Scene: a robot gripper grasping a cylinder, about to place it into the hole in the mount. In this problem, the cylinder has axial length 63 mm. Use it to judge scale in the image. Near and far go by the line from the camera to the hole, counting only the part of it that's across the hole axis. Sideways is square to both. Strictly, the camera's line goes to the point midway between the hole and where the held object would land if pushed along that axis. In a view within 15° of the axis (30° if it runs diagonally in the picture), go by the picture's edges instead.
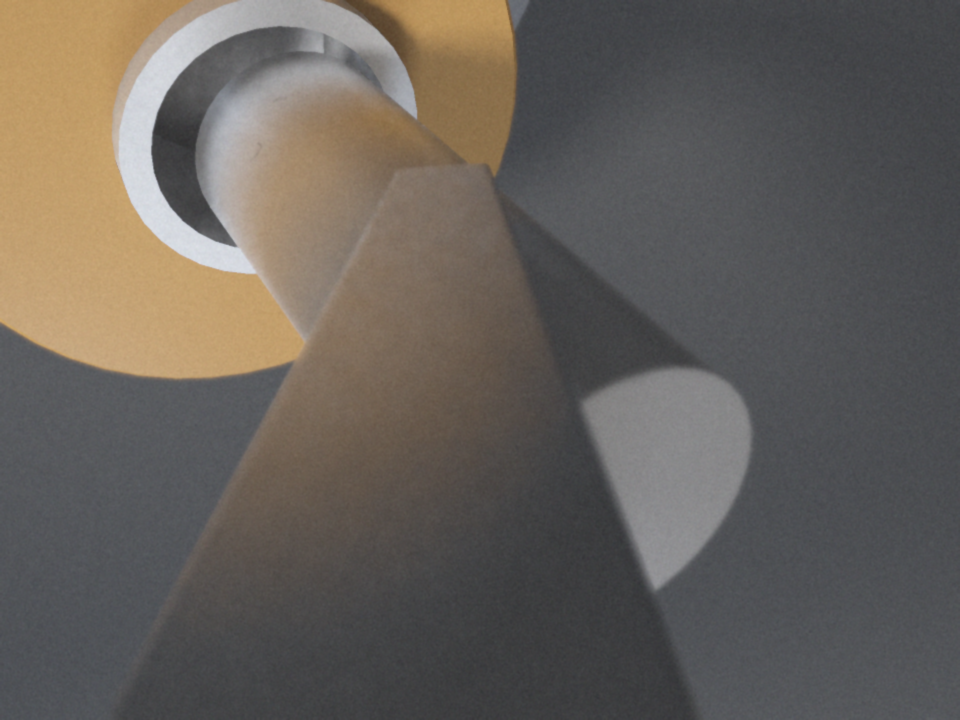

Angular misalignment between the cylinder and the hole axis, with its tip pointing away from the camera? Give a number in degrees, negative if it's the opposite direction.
2
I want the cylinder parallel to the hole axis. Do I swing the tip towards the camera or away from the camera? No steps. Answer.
Towards
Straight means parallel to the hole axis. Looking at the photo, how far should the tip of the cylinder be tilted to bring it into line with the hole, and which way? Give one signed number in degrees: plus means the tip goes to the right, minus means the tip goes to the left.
5°
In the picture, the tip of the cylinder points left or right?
left
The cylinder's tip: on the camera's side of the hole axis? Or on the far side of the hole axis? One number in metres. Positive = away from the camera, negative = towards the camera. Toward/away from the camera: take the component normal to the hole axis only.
0.0007
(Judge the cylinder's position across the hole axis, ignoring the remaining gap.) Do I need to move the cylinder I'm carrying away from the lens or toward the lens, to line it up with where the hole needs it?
I need to move it toward the lens.
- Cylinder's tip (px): [296, 151]
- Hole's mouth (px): [275, 144]
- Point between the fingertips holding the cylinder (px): [460, 317]
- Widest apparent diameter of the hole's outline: 244 px
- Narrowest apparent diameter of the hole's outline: 216 px
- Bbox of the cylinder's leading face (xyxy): [195, 51, 388, 242]
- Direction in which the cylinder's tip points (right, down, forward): [-0.47, -0.52, 0.72]
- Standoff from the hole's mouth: 0.0021 m
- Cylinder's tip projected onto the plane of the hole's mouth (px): [290, 142]
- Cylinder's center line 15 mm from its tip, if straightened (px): [339, 220]
